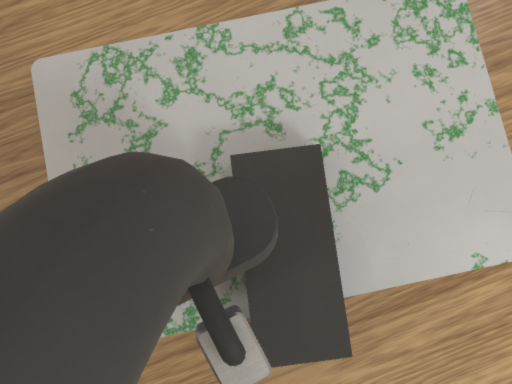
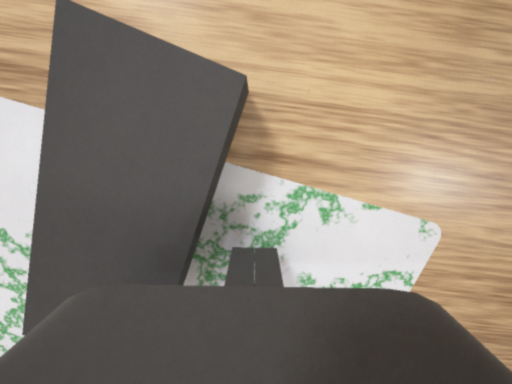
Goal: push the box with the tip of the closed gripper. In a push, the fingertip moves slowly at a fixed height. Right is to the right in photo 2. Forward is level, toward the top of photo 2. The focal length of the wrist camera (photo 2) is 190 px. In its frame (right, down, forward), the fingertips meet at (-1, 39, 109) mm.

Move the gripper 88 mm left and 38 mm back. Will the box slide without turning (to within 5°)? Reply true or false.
false

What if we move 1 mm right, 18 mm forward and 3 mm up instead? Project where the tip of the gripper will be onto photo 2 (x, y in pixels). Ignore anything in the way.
(255, 233)

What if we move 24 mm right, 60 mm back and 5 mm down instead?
(290, 334)

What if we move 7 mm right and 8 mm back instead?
(266, 273)

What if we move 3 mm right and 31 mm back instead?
(259, 305)
